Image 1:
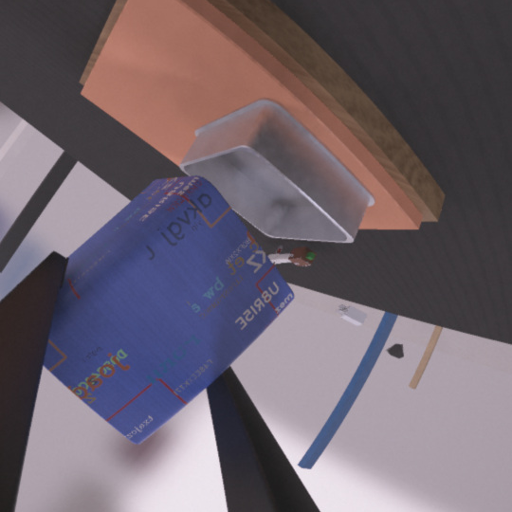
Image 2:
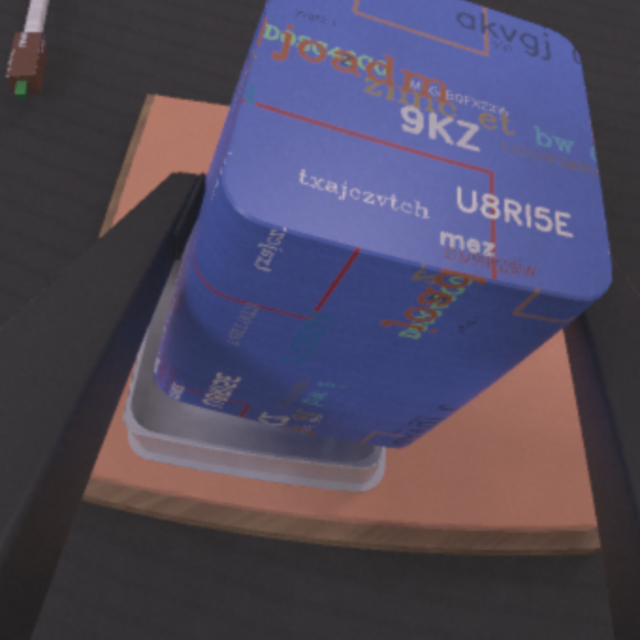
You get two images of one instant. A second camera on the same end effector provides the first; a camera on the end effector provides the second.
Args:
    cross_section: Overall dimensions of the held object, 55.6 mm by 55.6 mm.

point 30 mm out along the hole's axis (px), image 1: (223, 268)
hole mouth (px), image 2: (267, 338)
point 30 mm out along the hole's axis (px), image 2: (263, 285)
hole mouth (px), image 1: (260, 201)
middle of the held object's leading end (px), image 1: (219, 234)
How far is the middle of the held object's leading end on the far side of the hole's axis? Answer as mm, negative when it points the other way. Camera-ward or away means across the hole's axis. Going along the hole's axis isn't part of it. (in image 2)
-1
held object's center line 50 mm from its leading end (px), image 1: (118, 328)
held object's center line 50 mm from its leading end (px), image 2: (386, 185)
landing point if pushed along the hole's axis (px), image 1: (245, 189)
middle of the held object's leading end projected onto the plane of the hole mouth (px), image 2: (303, 344)
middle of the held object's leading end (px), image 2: (304, 310)
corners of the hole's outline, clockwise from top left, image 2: (176, 222), (394, 252), (376, 465), (125, 426)
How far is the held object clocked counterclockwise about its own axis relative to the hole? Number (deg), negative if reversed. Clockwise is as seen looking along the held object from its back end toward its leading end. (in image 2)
-1
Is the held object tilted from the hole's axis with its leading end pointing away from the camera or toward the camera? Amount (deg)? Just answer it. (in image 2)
toward, 1°
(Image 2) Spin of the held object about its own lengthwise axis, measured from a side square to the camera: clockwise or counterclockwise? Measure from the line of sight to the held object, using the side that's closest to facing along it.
counterclockwise
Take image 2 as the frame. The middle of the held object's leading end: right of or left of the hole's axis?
right
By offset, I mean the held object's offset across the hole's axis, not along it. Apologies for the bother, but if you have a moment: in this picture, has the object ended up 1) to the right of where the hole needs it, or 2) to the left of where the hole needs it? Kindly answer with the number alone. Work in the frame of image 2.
1
